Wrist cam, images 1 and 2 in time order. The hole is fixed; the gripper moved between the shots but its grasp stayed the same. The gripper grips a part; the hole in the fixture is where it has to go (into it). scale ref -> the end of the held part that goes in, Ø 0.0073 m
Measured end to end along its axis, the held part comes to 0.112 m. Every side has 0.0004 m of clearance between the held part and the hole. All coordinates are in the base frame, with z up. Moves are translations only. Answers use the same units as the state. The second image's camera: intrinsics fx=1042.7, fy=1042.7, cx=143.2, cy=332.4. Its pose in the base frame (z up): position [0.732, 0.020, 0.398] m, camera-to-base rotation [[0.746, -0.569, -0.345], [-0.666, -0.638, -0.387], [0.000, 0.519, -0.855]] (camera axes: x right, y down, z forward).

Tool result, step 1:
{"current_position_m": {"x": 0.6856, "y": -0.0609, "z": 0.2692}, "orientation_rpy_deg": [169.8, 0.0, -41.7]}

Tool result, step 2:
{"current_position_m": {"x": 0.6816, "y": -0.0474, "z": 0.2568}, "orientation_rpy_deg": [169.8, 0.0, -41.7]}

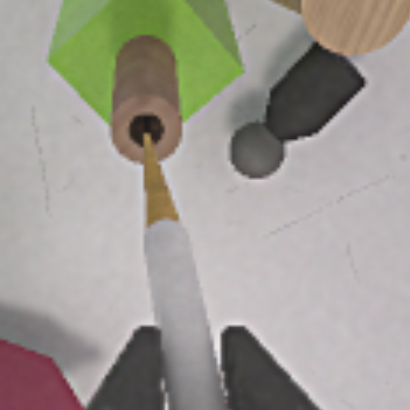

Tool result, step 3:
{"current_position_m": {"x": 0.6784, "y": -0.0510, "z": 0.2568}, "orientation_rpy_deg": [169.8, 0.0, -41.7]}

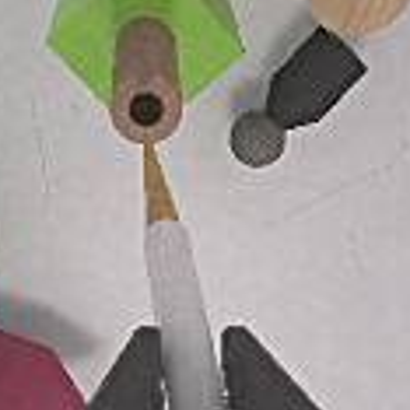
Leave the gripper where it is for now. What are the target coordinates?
{"x": 0.6784, "y": -0.0510, "z": 0.2568}
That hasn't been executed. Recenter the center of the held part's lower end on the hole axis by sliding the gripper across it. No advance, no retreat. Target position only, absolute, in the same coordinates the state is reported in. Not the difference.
{"x": 0.6809, "y": -0.0481, "z": 0.2568}
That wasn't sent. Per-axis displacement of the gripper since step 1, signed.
{"x": -0.0072, "y": 0.0099, "z": -0.0124}
